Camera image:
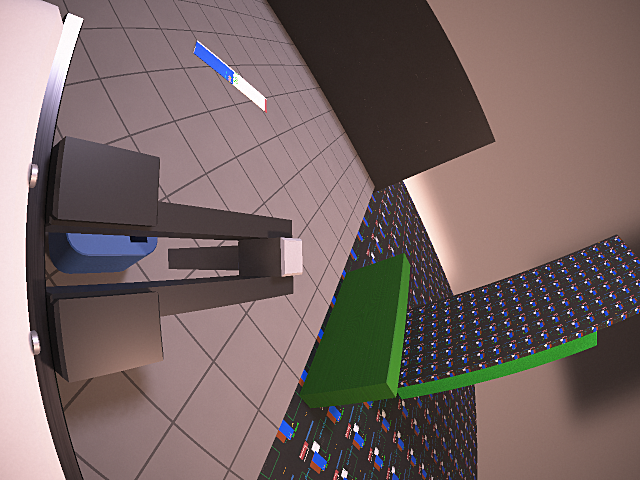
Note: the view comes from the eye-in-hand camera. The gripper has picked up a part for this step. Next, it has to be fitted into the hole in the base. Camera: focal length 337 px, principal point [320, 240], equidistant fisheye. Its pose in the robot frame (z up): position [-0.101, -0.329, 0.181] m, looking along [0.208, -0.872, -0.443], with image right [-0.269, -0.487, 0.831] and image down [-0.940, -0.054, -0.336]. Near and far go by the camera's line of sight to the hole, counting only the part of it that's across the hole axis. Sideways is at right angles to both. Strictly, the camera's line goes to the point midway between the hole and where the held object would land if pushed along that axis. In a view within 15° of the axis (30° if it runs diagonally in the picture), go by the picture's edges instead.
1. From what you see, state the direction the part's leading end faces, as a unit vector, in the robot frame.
[0.29, 0.01, -0.96]
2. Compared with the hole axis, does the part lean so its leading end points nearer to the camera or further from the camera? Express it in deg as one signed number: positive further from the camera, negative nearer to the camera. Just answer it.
8
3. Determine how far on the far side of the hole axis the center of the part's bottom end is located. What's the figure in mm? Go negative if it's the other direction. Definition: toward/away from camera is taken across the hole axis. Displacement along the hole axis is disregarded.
6.5
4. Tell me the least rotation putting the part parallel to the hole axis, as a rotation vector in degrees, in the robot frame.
[-1, 17, 0]
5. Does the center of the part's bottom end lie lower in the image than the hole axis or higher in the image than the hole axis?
lower
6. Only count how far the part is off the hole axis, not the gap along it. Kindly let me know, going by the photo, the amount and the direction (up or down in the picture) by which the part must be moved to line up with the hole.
Up, 22.4 mm
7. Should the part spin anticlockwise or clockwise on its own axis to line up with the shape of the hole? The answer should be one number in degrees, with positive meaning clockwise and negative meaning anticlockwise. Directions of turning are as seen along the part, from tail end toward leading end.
0
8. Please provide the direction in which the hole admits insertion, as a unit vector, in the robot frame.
[0.00, 0.00, -1.00]
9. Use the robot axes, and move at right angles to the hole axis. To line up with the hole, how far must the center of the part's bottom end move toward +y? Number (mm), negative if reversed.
16.3
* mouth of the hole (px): [137, 232]
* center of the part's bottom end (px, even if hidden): [175, 258]
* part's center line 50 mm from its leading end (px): [245, 257]
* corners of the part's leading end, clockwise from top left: [168, 250], [181, 250], [181, 267], [168, 267]
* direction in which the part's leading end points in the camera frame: [-0.88, 0.04, 0.47]
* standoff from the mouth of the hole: 8.3 mm
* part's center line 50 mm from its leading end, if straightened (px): [240, 224]
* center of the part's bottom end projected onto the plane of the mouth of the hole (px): [166, 263]
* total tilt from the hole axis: 17°
